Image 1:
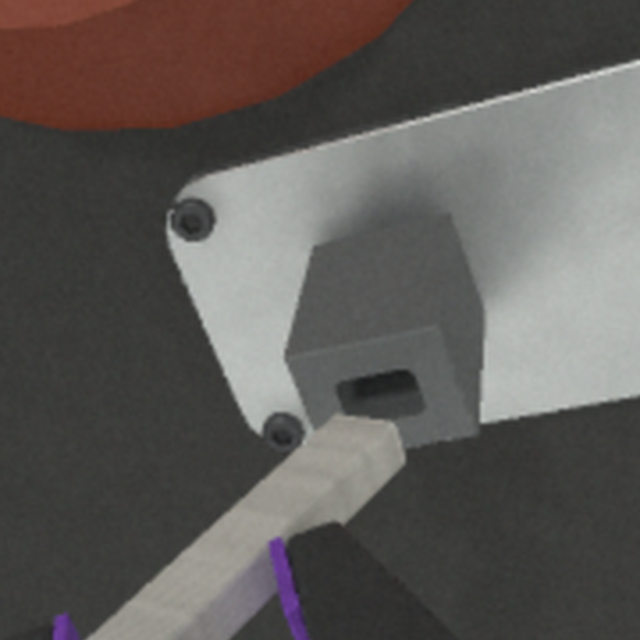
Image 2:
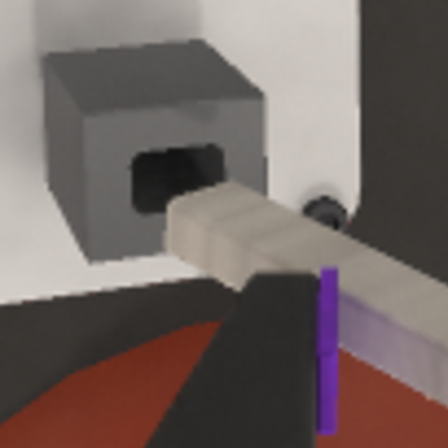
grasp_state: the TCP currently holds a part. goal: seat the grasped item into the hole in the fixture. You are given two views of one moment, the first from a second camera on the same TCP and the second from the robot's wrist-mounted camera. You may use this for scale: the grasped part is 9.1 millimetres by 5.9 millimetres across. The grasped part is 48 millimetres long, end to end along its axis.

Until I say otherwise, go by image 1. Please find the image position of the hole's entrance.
(380, 397)

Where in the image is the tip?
(368, 439)

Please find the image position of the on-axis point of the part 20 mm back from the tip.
(267, 536)

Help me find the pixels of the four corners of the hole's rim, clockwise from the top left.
(331, 382), (411, 367), (429, 413), (349, 427)

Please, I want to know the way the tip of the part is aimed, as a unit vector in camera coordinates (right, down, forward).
[0.66, -0.42, 0.62]

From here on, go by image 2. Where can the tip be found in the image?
(201, 216)

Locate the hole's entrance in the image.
(178, 179)

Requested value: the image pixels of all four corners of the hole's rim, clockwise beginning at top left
(130, 153), (224, 142), (226, 204), (132, 216)

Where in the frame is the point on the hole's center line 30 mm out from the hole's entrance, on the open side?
(254, 276)

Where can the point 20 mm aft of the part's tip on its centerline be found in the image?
(341, 289)

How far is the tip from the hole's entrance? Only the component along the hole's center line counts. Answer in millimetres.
9.7 mm

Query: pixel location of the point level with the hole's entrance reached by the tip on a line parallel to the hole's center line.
(179, 188)

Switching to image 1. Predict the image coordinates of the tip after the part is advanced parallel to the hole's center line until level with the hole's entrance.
(376, 391)

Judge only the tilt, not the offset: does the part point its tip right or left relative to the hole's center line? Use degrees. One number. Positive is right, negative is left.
26

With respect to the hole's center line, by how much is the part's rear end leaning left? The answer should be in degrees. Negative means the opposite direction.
26

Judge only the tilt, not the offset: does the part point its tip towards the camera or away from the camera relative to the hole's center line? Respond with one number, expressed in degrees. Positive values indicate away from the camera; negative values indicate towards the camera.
-5

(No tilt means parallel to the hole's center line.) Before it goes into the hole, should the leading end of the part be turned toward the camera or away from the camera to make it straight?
away

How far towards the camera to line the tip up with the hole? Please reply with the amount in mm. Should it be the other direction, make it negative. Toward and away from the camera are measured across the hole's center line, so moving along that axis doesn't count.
-0.8

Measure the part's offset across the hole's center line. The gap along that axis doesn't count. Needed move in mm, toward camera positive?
-0.8 mm

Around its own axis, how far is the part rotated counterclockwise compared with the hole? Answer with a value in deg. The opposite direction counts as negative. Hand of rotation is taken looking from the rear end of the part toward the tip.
-2

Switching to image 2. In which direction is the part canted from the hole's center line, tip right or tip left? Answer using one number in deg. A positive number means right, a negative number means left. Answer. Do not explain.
-26

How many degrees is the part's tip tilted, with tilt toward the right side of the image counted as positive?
-26°

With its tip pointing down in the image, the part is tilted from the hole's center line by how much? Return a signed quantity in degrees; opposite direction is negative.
-6

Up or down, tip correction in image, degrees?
Down 6°
